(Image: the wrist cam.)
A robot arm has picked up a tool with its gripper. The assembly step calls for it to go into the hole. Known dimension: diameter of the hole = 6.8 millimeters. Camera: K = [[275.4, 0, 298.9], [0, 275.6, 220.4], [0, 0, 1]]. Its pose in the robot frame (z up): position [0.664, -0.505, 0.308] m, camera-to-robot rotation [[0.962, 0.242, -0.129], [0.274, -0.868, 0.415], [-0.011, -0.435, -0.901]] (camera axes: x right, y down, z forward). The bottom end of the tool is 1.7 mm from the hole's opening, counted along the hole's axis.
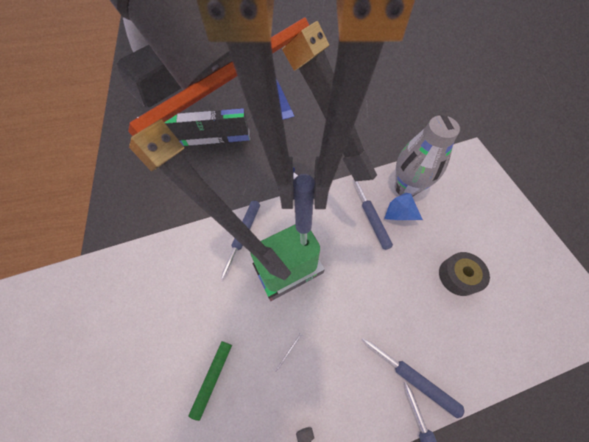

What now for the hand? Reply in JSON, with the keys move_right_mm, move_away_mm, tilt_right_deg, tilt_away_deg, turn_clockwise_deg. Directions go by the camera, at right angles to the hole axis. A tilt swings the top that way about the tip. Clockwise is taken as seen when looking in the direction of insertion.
{"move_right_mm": 1.8, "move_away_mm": 3.8, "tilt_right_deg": 0, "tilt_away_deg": 0, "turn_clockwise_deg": 0}

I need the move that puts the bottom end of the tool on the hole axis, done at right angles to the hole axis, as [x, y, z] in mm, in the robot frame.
[0.8, 4.1, 0.0]

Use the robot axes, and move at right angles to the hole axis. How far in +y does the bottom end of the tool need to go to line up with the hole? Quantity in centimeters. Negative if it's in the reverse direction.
+0.41

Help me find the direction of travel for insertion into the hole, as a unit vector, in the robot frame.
[0.00, 0.00, -1.00]

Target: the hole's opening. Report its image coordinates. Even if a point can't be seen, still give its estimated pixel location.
(305, 242)

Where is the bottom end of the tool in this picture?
(303, 245)

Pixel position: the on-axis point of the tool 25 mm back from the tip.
(303, 234)

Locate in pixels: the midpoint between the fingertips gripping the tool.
(303, 194)

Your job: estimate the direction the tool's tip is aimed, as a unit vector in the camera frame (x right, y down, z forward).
[0.01, 0.43, 0.90]

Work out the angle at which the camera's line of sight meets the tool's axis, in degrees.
20.7

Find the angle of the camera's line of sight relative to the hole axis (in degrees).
21.4

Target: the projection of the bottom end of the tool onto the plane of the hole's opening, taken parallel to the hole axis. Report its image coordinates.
(303, 245)

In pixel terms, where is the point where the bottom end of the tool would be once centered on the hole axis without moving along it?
(305, 241)
